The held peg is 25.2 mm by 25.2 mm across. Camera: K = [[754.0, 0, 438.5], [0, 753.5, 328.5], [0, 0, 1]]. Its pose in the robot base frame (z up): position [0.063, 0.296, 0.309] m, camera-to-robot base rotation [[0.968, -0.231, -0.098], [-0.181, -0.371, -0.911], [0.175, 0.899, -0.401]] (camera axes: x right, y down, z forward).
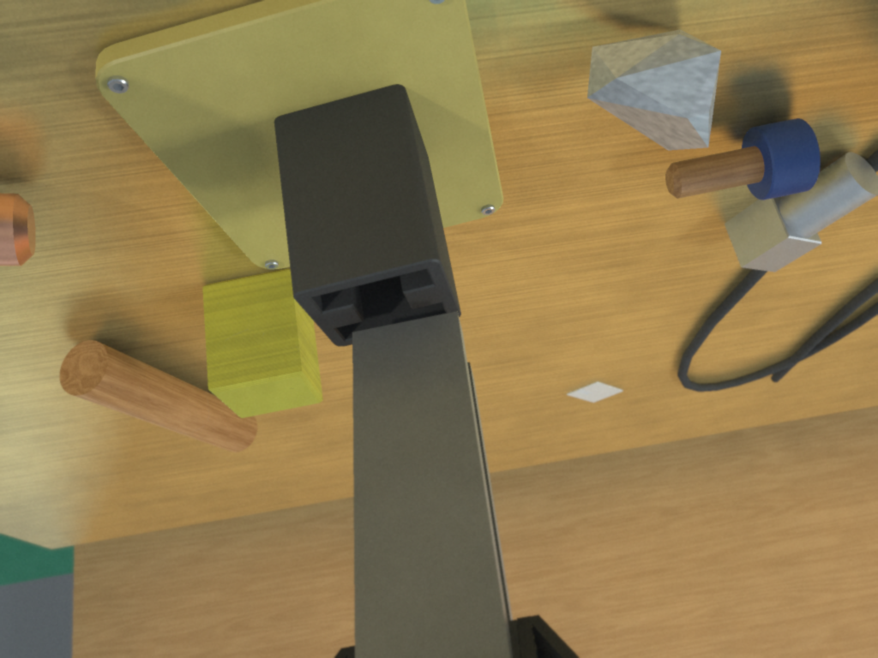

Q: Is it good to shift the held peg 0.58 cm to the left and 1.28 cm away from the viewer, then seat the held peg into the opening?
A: No. That move goes the wrong way. Tilt the held peg's tail end 4.0° to the right and 21.3° away from the viewer, pivoting on its tip. Roll it 2.5° anticlockwise, as seen from its tail end. Move the held peg 0.58 cm to the left and 1.28 cm toward the viewer. Then push it straight in.
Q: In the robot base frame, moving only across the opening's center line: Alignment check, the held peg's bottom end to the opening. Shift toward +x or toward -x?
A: -x
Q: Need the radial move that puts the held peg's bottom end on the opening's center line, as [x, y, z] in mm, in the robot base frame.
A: [-3.6, 13.6, 0.0]
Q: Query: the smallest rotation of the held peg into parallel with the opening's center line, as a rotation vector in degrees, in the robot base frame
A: [22, 1, 0]
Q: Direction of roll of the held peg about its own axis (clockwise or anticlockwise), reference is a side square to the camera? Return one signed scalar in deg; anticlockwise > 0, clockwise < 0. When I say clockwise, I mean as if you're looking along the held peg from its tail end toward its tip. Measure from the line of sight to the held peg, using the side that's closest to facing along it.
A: 8.6
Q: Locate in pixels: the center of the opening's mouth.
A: [383, 308]
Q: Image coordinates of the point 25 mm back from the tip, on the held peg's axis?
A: [423, 437]
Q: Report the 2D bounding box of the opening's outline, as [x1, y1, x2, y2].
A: [315, 272, 444, 338]
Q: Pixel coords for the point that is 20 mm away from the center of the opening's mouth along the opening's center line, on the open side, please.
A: [396, 387]
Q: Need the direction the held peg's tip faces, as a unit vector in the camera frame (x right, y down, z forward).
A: [-0.09, -0.70, 0.71]
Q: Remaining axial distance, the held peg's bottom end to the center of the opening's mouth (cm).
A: 0.81 cm
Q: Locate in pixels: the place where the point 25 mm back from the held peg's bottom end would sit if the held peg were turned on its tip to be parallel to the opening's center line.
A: [433, 453]
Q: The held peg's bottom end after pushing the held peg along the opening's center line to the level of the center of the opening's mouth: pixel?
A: [410, 326]
